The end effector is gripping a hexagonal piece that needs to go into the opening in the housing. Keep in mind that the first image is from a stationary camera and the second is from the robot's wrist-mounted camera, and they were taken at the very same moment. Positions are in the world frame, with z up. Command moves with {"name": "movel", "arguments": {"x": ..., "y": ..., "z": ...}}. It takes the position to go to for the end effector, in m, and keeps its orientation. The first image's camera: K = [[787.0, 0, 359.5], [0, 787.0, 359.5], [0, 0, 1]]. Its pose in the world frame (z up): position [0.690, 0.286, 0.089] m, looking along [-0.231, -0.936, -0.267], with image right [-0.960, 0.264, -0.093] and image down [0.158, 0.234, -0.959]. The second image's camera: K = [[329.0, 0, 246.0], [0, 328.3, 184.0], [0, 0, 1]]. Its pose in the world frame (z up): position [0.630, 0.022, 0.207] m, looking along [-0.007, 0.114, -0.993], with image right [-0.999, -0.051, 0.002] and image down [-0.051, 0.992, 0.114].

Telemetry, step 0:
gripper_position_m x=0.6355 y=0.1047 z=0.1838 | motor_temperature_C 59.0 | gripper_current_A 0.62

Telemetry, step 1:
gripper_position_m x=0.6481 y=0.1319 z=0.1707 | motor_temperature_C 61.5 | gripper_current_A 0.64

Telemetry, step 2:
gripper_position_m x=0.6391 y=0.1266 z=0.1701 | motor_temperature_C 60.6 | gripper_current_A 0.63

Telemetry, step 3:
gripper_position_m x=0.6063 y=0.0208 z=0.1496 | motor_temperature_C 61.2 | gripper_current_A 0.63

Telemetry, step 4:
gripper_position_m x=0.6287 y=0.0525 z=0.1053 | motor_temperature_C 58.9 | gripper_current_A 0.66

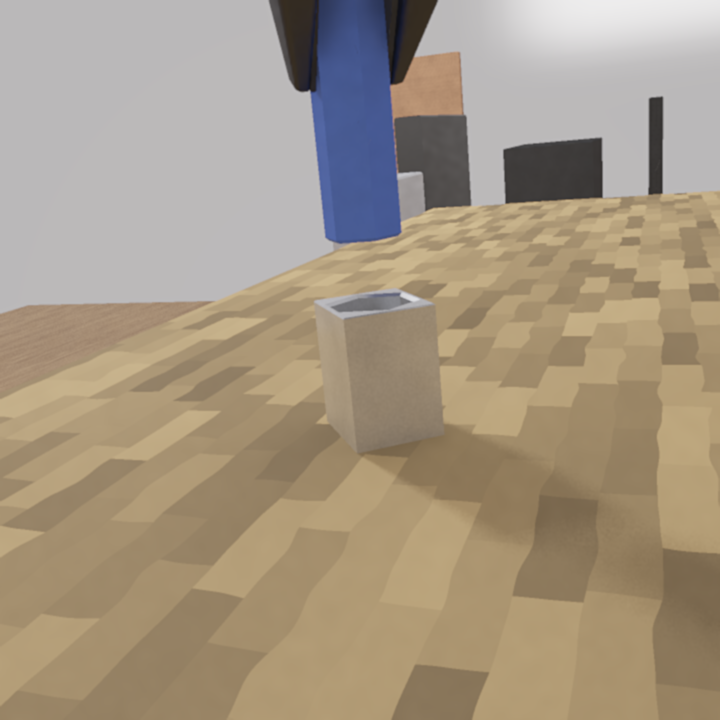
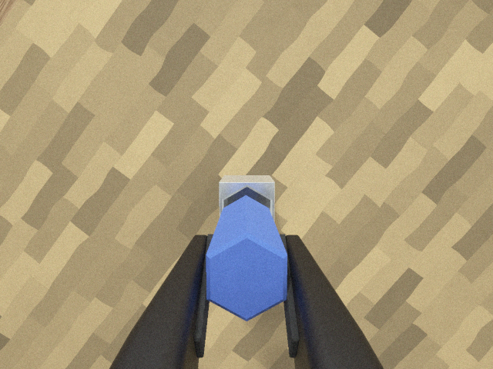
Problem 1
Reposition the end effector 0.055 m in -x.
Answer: {"name": "movel", "arguments": {"x": 0.5737, "y": 0.0525, "z": 0.1053}}
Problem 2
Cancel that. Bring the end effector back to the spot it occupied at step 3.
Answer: {"name": "movel", "arguments": {"x": 0.6063, "y": 0.0208, "z": 0.1496}}
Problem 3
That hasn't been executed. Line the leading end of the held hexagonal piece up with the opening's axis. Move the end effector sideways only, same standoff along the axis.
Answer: {"name": "movel", "arguments": {"x": 0.6281, "y": 0.0532, "z": 0.1053}}
